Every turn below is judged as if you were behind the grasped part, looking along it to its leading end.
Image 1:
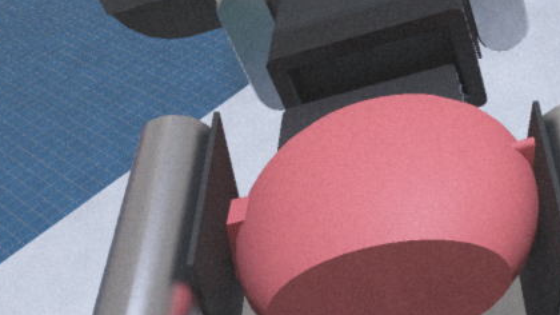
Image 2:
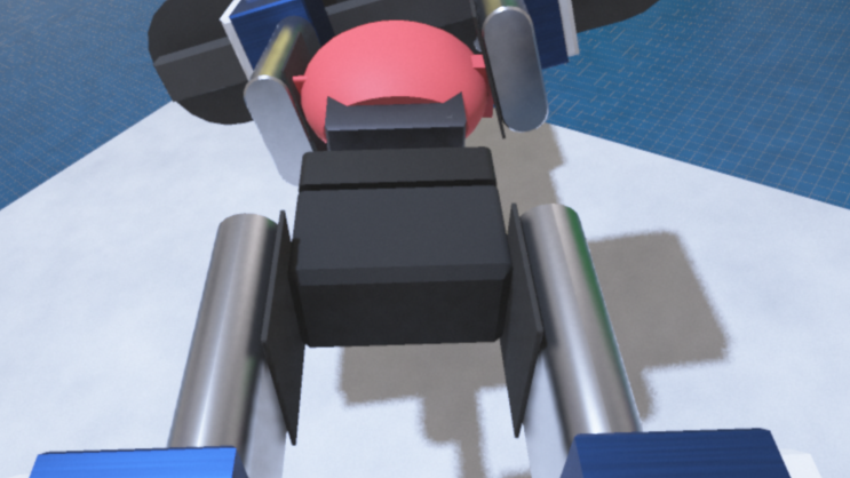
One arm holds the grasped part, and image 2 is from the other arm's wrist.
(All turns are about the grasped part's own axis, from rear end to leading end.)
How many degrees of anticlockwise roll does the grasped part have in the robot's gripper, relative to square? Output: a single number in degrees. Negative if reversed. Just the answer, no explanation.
+15.8
